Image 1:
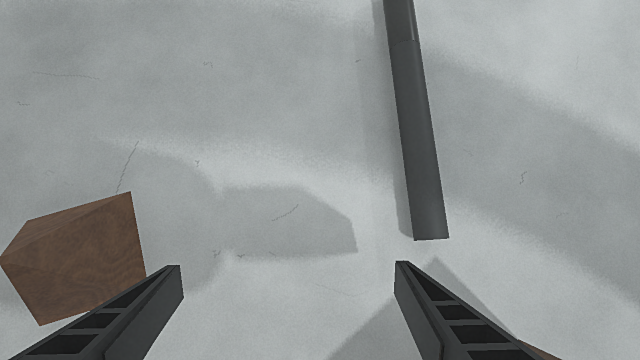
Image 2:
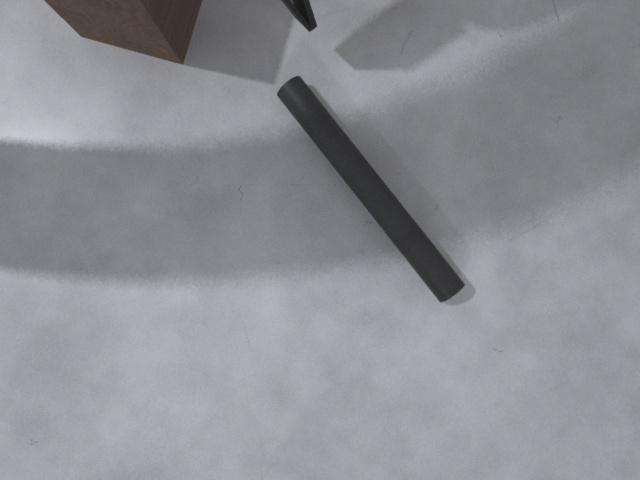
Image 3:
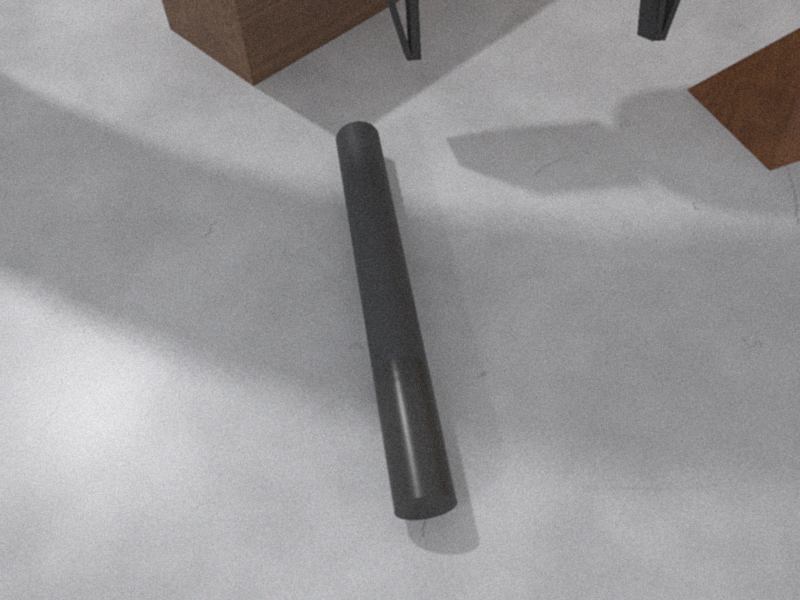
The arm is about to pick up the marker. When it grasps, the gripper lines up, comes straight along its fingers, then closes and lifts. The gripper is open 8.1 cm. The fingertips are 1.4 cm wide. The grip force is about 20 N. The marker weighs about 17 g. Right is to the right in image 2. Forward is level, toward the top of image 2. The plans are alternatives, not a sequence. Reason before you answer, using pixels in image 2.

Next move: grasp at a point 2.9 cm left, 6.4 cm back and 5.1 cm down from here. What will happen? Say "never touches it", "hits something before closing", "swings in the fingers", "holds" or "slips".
Open fingertips: [261, 168] and [373, 91]
Their height above the table: -2.0 cm
Way in: a finger hits the table at [361, 52].
Answer: hits something before closing

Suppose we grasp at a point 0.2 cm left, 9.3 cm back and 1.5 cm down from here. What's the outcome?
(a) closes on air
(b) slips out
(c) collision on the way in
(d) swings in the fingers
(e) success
Open fingertips: [306, 209] and [434, 119]
Their height above the table: 1.6 cm
Way in: clear.
The fingers overlap it by 0.3 cm from their tips.
They meet a corner or a slope.
That's too steep for friction to hold.
Answer: b

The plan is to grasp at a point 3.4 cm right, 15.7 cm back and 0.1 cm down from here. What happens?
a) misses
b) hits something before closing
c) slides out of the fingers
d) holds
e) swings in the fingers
Open fingertips: [380, 340] and [516, 243]
Their height above the table: 3.0 cm
Way in: clear.
Between the pads: nothing. They close 1.2 cm short of it.
Answer: a

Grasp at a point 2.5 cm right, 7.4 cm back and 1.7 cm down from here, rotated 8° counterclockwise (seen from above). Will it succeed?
Open fingertips: [366, 182] and [478, 78]
Their height above the table: 1.4 cm
Way in: a finger hits the marker at [355, 171].
Answer: No
